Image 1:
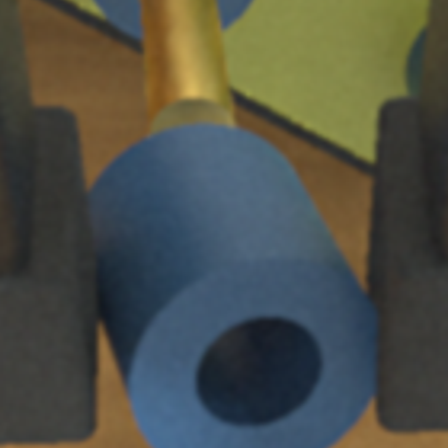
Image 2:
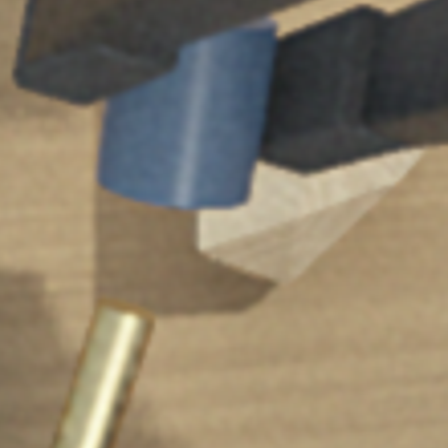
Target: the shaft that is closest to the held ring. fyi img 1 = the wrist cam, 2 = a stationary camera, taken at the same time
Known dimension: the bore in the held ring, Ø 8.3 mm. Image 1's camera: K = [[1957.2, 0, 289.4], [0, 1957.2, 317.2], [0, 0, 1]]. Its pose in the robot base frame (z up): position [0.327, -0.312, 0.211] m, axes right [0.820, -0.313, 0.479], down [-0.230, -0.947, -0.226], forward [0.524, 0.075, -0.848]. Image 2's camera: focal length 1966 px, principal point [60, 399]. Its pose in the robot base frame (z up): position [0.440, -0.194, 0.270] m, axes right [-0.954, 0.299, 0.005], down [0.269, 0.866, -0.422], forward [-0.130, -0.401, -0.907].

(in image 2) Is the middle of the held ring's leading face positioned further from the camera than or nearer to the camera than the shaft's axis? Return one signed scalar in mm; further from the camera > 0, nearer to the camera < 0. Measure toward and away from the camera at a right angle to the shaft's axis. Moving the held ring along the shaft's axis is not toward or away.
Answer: 0.4
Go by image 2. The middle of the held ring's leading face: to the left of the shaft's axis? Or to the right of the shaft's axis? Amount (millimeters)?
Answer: right, 0.8 mm
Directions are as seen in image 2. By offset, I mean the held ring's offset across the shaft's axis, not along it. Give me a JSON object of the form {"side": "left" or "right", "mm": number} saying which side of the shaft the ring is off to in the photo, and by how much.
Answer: {"side": "right", "mm": 0.8}
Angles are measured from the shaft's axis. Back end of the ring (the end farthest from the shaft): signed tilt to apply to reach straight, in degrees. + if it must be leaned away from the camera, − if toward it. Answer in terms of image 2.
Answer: 4.8°
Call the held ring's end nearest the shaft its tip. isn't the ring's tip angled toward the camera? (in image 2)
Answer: no
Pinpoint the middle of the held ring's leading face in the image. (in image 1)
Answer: [191, 227]
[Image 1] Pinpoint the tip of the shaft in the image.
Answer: [193, 136]
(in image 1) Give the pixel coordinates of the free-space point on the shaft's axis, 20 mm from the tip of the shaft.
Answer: [208, 273]
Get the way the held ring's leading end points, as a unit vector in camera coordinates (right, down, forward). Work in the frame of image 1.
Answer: [-0.27, -0.52, 0.81]
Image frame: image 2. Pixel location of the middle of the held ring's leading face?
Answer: [172, 190]
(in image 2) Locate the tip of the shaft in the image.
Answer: [127, 308]
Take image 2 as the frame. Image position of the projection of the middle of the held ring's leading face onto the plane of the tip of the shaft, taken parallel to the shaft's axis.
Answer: [134, 310]
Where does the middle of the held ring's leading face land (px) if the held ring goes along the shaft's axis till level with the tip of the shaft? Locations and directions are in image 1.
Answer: [182, 137]
